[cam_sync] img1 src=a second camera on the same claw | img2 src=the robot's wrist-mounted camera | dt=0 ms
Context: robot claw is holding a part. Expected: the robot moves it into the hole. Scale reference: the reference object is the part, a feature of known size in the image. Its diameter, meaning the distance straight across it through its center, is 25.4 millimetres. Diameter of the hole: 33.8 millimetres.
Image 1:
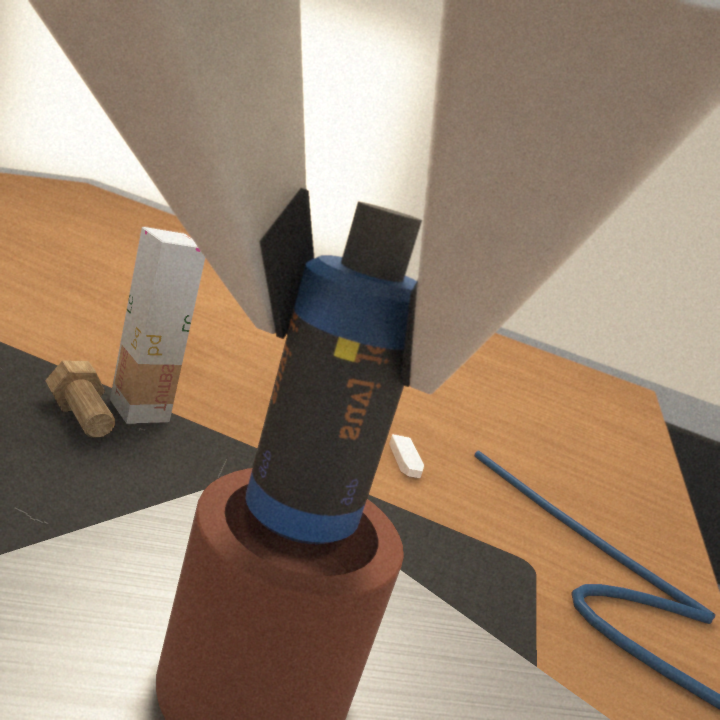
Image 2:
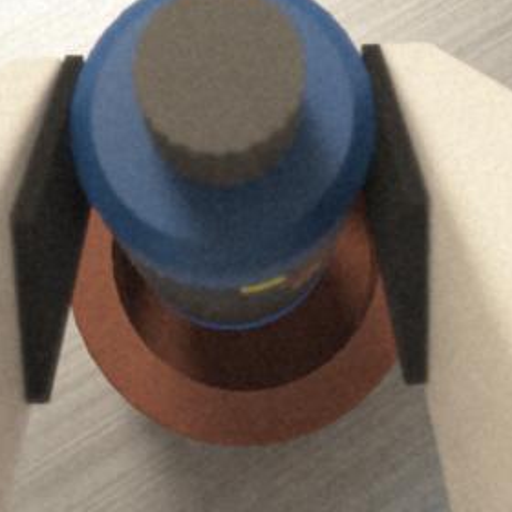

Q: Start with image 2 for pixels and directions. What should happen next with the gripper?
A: It's lined up and straight, so guide it straight in.
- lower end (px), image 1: [301, 513]
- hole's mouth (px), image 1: [303, 522]
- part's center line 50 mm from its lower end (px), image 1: [364, 297]
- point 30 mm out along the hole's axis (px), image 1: [341, 396]
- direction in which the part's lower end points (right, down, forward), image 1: [-0.27, 0.92, 0.28]
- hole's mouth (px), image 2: [247, 240]
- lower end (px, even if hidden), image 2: [233, 220]
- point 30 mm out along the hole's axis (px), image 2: [247, 195]
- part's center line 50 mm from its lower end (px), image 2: [224, 123]
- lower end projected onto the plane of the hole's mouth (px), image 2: [233, 221]
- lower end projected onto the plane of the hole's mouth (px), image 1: [300, 514]
